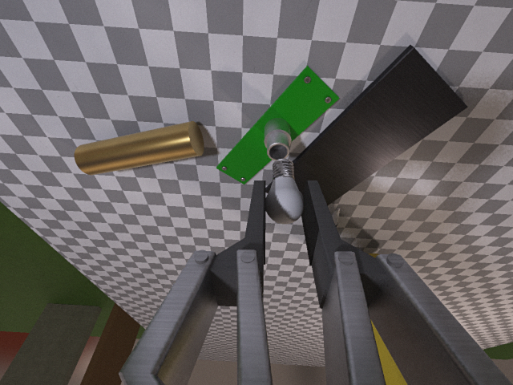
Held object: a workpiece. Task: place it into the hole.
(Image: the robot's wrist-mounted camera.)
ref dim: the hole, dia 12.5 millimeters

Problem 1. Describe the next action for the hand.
Tilt the workpiece's tail end 14.8° towards the camera, pivoting on its leading end. Shift the workpiece 2.3 mm left and 12.0 mm away from the camera. Then guide it straight in.
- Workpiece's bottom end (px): (282, 164)
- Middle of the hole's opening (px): (278, 152)
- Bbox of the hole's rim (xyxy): [269, 144, 287, 159]
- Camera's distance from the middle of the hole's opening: 16.1 cm
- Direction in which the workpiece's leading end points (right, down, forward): [0.03, -0.88, 0.47]
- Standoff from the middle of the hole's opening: 27.4 mm
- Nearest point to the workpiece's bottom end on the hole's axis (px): (279, 180)
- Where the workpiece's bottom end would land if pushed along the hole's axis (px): (280, 137)
